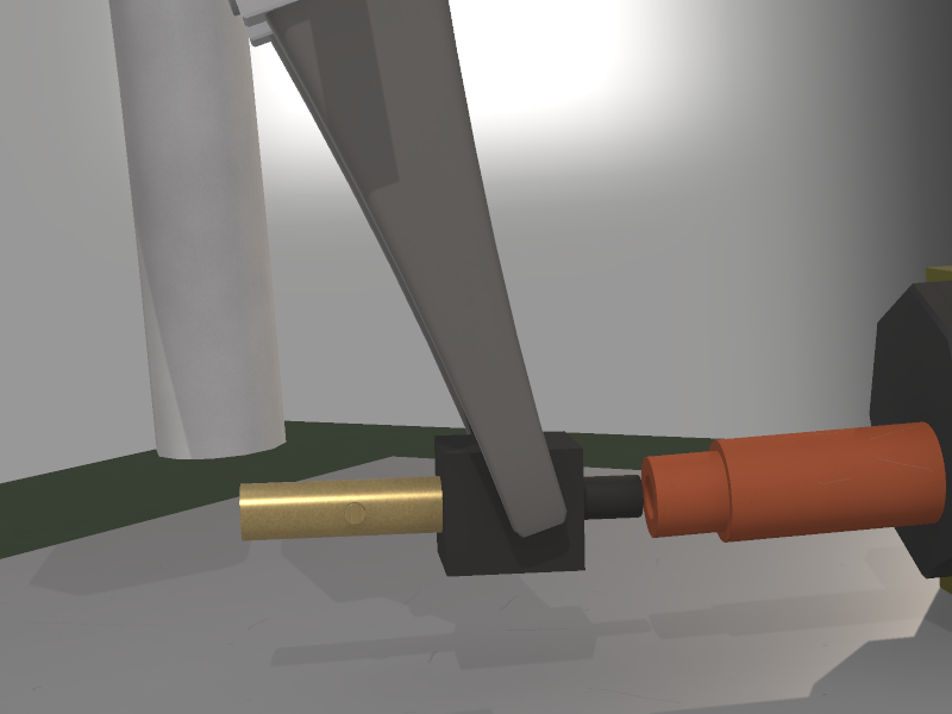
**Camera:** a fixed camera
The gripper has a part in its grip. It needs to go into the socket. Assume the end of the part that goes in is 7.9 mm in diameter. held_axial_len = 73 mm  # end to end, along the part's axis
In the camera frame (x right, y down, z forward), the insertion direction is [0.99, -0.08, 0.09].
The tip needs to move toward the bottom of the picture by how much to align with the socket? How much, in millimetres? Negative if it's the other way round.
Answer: 0.4
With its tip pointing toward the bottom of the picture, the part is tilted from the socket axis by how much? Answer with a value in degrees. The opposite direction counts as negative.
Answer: 3
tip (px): (639, 496)
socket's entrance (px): (649, 497)
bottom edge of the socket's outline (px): (651, 519)
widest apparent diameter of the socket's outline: 44 px
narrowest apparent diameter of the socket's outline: 8 px
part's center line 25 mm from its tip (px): (504, 501)
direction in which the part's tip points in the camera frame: [0.99, -0.03, 0.10]
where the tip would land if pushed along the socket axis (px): (647, 495)
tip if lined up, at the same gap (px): (641, 498)
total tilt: 3°
